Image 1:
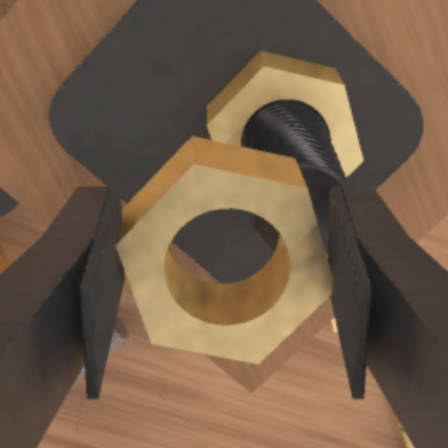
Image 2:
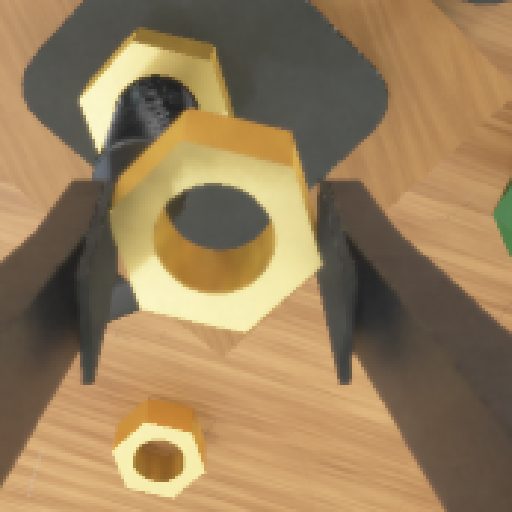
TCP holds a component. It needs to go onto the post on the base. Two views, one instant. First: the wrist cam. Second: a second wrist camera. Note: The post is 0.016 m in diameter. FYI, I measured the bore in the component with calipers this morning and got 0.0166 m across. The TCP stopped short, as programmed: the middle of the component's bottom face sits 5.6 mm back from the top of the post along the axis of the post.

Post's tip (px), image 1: (303, 214)
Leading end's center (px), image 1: (222, 231)
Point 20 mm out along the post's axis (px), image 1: (316, 270)
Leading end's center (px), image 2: (219, 199)
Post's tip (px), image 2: (140, 187)
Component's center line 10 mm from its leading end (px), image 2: (215, 229)
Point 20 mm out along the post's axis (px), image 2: (127, 242)
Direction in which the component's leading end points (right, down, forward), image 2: [0.05, -0.41, 0.91]
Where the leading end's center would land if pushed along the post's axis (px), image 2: (219, 185)
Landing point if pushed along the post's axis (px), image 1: (222, 216)
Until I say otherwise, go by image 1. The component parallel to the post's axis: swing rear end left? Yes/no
Yes
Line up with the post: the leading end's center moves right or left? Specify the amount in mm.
12.0 mm right
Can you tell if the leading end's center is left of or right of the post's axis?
Left
